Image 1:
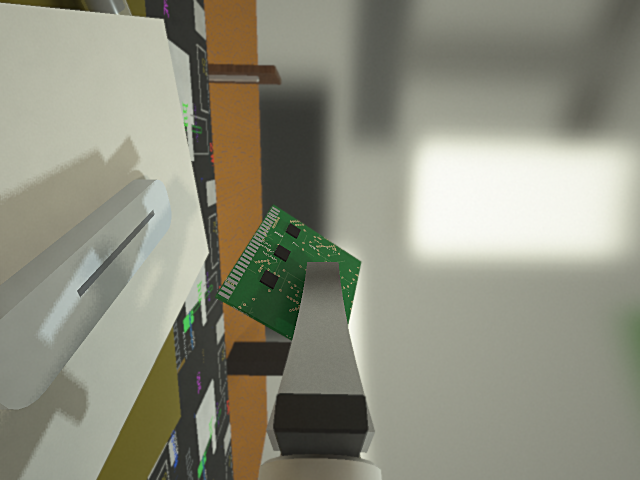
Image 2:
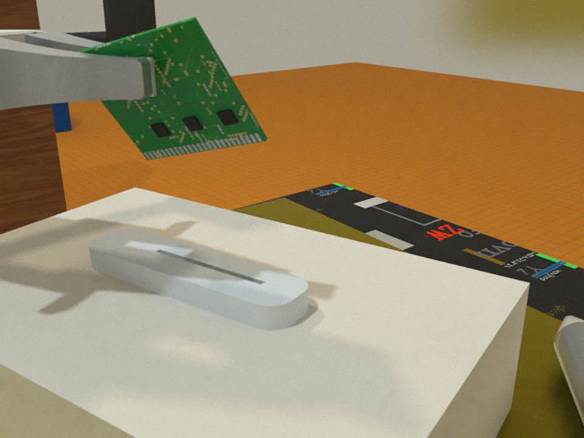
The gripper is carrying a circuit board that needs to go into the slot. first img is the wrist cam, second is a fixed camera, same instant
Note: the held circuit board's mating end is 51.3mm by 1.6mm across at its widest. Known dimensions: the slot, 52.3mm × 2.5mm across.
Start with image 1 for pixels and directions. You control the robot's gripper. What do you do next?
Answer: Swing the circuit board's tail end 31 degrees up in the image and 12 degrees closer to the camera, pivoting on its leading end. Roll it 12 degrees clockwise, as seen from its tail end. Move the circuit board 0.001 m down in the image and 0.001 m closer to the camera. Then guide it straight in.
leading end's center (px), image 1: (248, 243)
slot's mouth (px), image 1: (123, 245)
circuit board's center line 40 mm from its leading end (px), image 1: (337, 297)
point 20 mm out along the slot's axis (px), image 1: (178, 246)
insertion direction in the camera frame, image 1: [-1.00, -0.02, -0.02]
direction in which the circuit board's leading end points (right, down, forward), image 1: [-0.83, -0.53, -0.18]
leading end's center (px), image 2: (204, 150)
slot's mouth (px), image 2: (207, 265)
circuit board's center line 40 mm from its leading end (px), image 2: (139, 56)
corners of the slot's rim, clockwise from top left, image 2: (155, 251), (159, 249), (265, 281), (260, 284)
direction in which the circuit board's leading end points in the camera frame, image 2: [0.41, 0.65, 0.64]
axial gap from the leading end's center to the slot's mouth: 0.045 m
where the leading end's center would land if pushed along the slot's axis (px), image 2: (211, 266)
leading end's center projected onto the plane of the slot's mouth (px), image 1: (124, 241)
